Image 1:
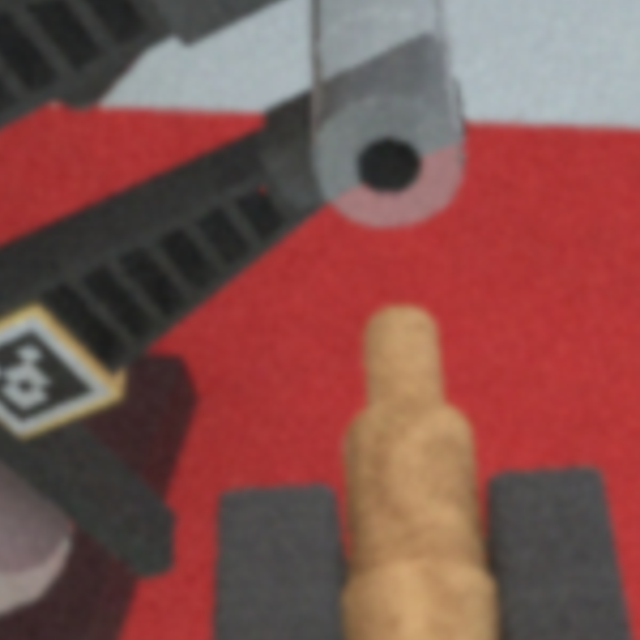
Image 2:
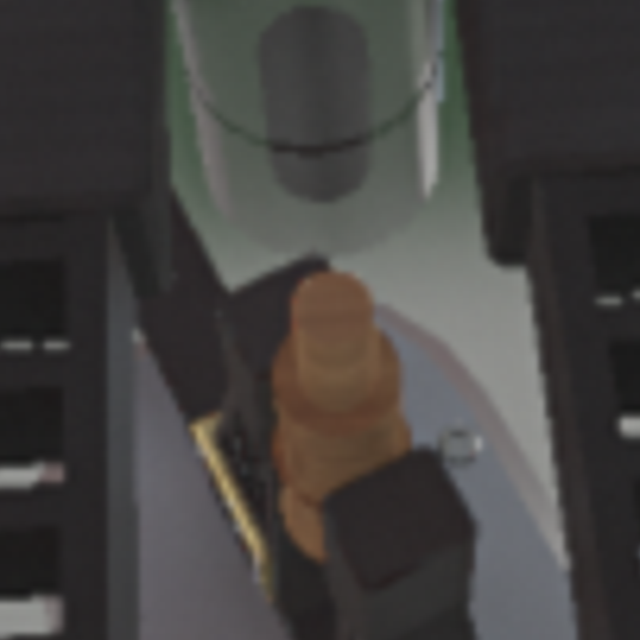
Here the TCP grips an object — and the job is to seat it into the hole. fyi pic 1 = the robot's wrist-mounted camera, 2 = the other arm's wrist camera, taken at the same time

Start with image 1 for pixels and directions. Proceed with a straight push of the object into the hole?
Yes. It's lined up and straight, so push it straight in.
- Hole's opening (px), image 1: [388, 166]
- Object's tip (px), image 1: [400, 332]
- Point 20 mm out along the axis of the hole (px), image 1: [399, 320]
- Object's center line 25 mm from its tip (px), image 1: [418, 583]
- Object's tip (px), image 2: [332, 307]
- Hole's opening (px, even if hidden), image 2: [321, 157]
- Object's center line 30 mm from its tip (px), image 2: [344, 458]
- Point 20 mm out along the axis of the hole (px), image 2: [331, 298]
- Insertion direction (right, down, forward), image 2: [-0.03, -0.58, -0.81]
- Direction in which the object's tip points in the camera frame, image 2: [-0.03, -0.58, -0.81]
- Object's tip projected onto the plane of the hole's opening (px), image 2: [321, 157]
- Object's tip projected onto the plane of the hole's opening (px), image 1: [388, 166]
